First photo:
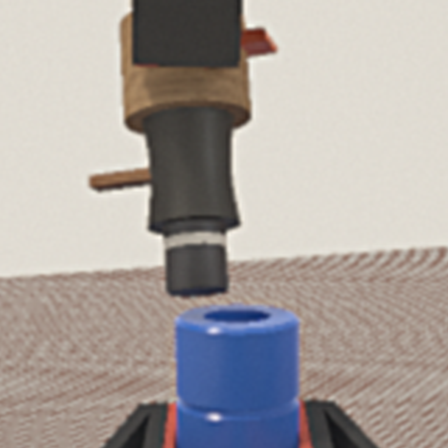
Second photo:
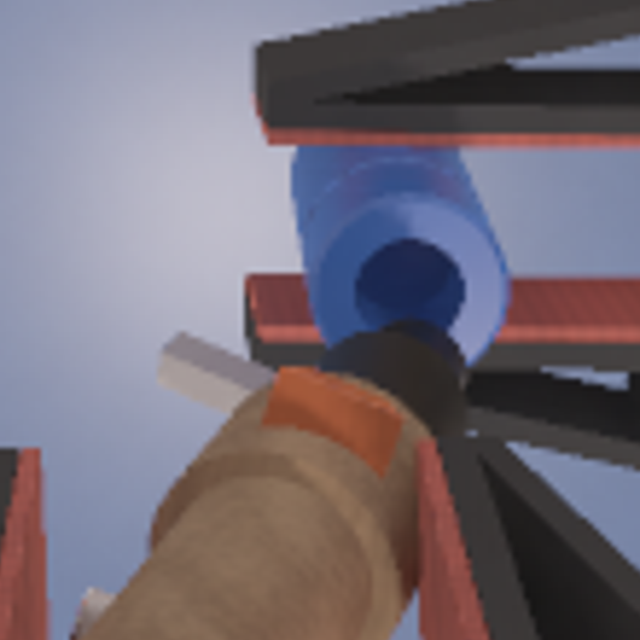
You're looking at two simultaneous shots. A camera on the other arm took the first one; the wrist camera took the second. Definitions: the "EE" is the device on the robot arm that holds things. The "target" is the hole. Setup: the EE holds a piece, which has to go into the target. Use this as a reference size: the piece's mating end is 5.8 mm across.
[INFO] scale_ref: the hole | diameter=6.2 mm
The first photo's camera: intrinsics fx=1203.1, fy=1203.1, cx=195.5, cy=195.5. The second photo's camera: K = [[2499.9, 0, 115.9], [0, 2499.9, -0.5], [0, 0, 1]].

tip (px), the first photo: [198, 292]
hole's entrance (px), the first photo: [237, 315]
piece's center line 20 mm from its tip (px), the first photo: [185, 82]
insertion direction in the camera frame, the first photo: [0.01, 0.99, 0.11]
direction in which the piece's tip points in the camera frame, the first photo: [0.06, 0.97, -0.24]
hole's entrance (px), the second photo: [409, 292]
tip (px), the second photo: [417, 366]
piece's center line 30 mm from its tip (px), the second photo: [242, 615]
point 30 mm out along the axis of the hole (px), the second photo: [472, 508]
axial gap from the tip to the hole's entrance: 0.002 m
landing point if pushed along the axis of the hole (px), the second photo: [413, 352]
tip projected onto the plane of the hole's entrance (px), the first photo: [198, 316]

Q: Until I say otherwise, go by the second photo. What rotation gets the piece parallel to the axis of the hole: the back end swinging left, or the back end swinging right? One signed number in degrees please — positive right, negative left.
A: +20

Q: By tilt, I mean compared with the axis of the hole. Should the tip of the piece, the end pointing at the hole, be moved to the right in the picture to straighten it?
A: No

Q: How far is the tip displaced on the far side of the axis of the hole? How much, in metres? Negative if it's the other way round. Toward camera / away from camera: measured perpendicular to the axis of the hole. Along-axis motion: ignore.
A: +0.003

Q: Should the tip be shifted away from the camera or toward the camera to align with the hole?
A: toward
